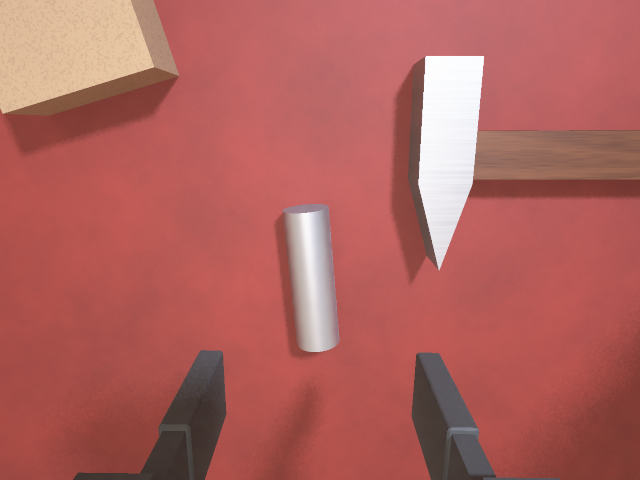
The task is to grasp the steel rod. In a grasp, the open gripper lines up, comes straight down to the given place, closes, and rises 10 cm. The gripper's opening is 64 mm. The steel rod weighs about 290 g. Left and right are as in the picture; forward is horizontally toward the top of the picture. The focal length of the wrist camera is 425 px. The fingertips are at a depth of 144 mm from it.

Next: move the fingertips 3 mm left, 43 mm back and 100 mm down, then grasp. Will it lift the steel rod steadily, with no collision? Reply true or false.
true

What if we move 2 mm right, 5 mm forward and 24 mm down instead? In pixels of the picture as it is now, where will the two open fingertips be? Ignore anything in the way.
[243, 336] and [407, 338]

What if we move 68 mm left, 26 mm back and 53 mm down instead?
[110, 366] and [245, 368]
